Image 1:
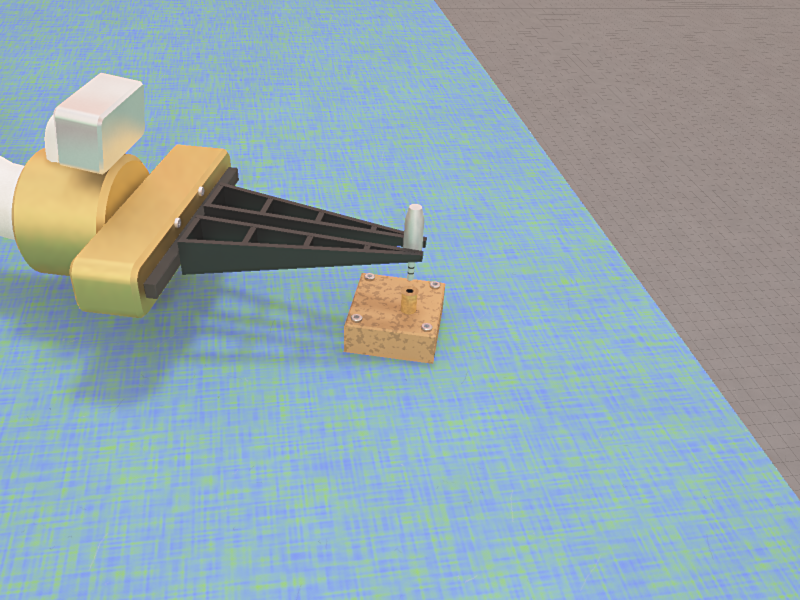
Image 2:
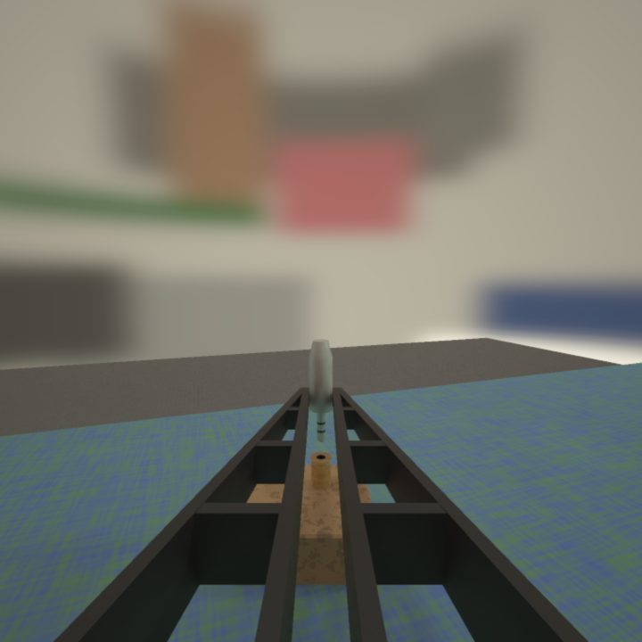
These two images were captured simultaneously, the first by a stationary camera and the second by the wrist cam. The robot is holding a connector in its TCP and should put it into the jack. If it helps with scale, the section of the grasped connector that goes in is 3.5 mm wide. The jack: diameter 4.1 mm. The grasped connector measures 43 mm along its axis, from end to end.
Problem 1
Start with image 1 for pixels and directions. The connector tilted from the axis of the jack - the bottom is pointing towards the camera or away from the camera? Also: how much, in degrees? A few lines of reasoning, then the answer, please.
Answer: Bottom at (410, 279)
30 mm back along its center line: (413, 229)
If it were straight, that would be at (413, 230)
The difference has a component of 0.2 px away from the camera
At about 1.02 px/mm, that's 0.2 / 1.02 = 0.2 mm
Its upper end leans asin(0.2 / 30) = 0° that way
So: 0°
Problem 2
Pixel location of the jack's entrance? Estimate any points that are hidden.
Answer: (409, 291)
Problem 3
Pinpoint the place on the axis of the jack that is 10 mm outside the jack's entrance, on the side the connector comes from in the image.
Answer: (410, 275)
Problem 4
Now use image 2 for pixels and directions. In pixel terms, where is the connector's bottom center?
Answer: (321, 440)
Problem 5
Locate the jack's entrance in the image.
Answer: (320, 457)
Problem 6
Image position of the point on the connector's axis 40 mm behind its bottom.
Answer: (320, 347)
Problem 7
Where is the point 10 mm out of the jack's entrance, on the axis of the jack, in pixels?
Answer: (320, 434)
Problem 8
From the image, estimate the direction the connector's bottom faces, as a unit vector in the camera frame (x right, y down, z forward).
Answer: [0.01, 0.99, 0.11]
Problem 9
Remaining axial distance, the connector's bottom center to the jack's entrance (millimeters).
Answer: 7.4 mm
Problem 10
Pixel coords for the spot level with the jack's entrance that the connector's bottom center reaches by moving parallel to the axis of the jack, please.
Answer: (321, 457)
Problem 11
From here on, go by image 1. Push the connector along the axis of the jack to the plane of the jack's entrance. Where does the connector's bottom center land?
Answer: (409, 291)
